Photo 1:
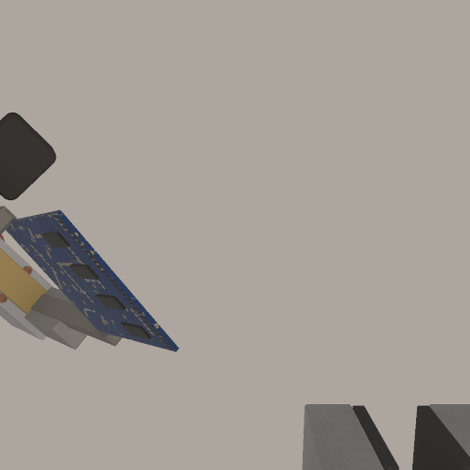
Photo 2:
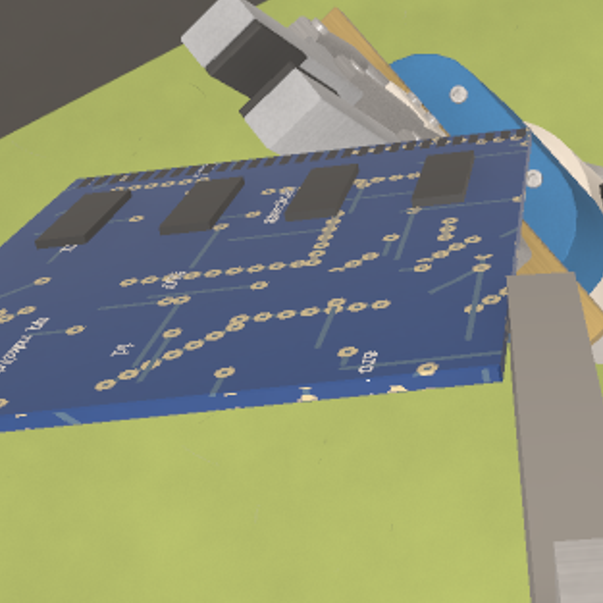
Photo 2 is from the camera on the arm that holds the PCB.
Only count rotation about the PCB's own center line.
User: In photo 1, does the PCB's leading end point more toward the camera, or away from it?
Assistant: toward
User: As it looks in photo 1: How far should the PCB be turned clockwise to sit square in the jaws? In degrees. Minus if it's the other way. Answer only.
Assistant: -5
